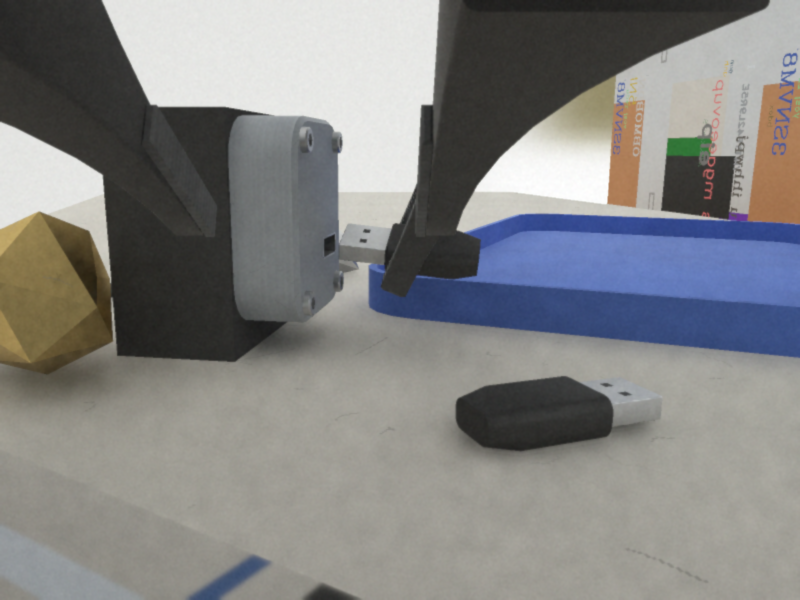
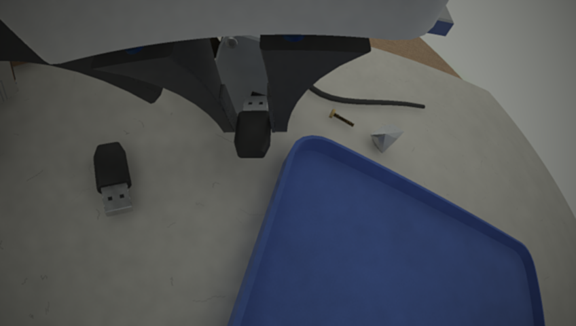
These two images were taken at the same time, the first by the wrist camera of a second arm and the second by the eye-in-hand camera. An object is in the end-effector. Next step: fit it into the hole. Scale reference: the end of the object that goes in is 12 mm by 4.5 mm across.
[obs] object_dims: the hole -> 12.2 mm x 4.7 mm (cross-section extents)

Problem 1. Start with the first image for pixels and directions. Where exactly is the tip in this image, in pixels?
(343, 241)
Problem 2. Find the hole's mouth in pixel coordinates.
(329, 245)
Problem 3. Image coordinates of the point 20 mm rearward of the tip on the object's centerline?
(419, 250)
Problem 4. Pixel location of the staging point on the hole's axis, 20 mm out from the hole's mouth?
(404, 247)
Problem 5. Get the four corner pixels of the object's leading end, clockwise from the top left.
(347, 222), (347, 237), (338, 260), (338, 244)
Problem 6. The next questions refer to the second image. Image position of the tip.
(256, 98)
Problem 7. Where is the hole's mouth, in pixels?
(262, 97)
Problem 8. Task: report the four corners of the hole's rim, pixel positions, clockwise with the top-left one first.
(252, 91), (274, 97), (271, 104), (249, 98)
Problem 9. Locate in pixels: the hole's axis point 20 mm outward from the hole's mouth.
(258, 122)
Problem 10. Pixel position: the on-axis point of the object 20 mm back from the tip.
(253, 128)
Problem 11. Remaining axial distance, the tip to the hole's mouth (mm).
4 mm
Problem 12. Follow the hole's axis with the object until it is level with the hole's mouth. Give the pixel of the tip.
(257, 94)
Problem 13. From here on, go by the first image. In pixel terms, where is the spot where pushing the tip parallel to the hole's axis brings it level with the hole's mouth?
(326, 240)
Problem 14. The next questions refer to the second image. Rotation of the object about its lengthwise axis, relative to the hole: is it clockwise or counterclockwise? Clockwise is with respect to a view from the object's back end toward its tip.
counterclockwise
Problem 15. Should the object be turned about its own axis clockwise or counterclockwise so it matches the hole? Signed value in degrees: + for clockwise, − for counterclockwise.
21
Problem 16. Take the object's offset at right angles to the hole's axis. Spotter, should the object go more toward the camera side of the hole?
No
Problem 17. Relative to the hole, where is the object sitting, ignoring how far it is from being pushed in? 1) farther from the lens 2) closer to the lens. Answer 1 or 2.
2
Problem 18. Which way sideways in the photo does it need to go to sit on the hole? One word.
right
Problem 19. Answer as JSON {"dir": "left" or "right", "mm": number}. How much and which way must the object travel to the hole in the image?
{"dir": "right", "mm": 3}
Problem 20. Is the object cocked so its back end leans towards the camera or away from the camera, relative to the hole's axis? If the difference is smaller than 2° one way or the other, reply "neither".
away
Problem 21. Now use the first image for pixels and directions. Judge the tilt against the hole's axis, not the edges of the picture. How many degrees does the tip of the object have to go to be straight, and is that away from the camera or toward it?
3°, away from the camera
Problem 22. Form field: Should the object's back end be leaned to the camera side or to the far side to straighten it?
The back end should be leaned 3° to the camera side.
